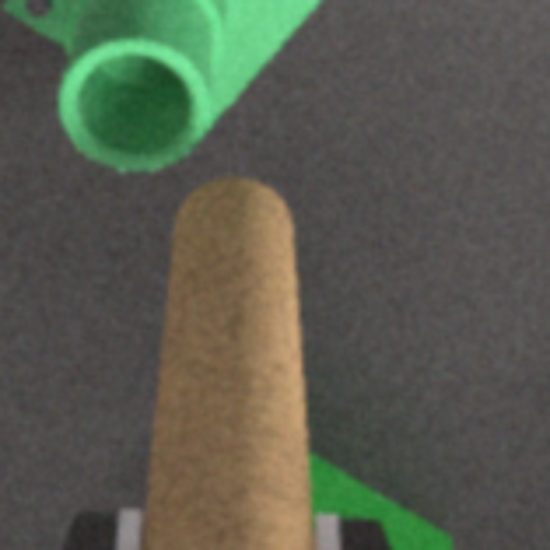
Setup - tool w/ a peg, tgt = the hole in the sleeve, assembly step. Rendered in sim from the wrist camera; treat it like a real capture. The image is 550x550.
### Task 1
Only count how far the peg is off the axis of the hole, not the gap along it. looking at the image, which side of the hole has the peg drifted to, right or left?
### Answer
right
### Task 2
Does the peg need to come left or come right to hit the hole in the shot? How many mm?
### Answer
Left, 17.5 mm
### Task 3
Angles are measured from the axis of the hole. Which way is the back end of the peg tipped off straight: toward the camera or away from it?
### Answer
The back end is tipped toward the camera.
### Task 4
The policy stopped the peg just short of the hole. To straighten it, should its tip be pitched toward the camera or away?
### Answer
Its tip should be pitched toward the camera.
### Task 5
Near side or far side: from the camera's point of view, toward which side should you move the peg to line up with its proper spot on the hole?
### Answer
Near side
